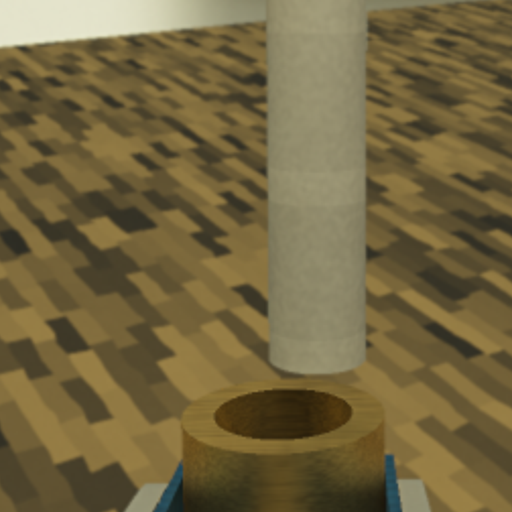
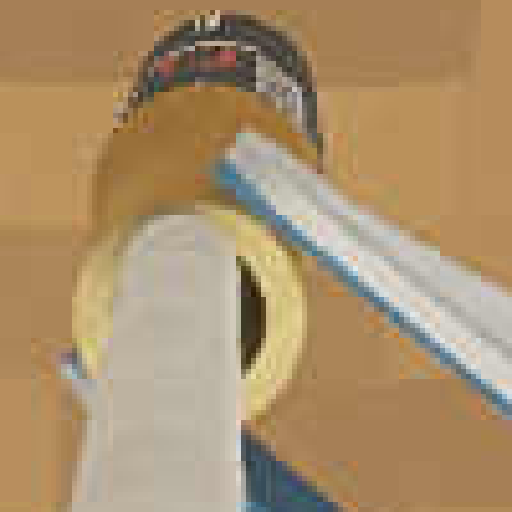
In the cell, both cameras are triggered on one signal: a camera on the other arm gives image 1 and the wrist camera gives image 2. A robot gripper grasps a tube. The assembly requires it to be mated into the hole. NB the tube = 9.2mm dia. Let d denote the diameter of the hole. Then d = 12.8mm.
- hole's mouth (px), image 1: (283, 412)
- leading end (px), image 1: (317, 357)
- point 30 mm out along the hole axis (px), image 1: (277, 87)
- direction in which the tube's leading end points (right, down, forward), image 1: [0.00, 1.00, 0.09]
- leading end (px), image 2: (179, 273)
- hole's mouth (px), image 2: (188, 317)
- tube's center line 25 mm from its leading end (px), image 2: (172, 344)
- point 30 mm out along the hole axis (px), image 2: (172, 411)
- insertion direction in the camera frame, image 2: [0.04, 0.03, 1.00]
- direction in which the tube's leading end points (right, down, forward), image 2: [0.01, 0.03, 1.00]
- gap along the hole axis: 0.4 cm
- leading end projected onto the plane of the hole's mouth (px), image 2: (181, 262)
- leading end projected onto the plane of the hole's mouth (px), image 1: (318, 400)
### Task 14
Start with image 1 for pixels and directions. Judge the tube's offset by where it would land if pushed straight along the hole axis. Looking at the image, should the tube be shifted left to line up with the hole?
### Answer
Yes
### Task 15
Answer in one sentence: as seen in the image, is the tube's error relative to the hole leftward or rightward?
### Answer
Its error is rightward.
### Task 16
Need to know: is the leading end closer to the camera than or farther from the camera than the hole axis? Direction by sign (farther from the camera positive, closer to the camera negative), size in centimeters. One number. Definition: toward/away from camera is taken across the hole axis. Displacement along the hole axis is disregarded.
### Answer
+0.3
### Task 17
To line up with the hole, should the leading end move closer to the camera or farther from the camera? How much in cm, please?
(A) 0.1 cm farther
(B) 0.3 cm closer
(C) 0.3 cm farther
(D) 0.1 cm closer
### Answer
B
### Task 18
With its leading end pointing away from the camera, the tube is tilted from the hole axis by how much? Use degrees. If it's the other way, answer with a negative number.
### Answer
+1
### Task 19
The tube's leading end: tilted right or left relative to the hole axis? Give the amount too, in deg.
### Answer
1° left
